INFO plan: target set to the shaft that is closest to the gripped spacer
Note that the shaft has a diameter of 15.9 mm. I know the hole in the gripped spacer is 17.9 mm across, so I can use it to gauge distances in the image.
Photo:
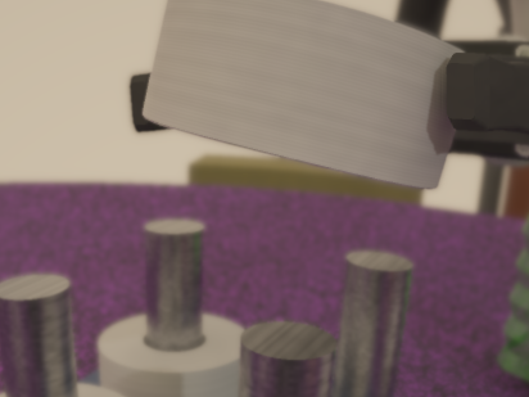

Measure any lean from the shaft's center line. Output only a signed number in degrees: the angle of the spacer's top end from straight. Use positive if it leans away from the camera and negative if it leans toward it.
2.0
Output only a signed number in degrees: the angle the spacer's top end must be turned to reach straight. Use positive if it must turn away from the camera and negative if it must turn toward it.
-2.0
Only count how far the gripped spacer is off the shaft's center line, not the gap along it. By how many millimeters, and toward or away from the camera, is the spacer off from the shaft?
3 mm toward the camera.
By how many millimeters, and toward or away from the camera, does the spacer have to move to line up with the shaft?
3 mm away from the camera.
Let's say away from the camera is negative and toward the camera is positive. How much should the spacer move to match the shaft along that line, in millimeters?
-3 mm
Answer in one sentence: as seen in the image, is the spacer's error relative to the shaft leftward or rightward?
Its error is leftward.
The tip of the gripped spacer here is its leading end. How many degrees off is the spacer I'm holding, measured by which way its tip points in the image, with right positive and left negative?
-10.4°
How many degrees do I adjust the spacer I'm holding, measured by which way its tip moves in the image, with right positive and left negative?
10.4°
